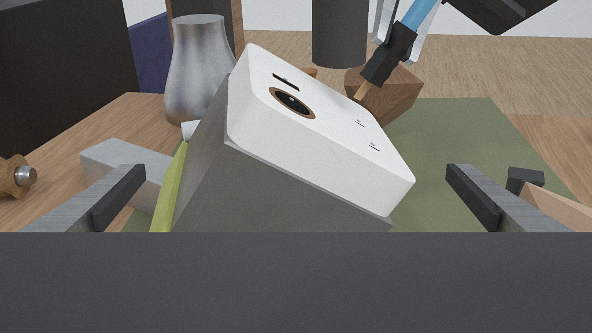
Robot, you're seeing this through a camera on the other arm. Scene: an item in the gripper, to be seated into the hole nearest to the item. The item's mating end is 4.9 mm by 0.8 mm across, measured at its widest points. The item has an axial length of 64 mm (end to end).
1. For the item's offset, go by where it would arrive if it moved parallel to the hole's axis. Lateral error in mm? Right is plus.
-7.4 mm

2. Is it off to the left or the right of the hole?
left
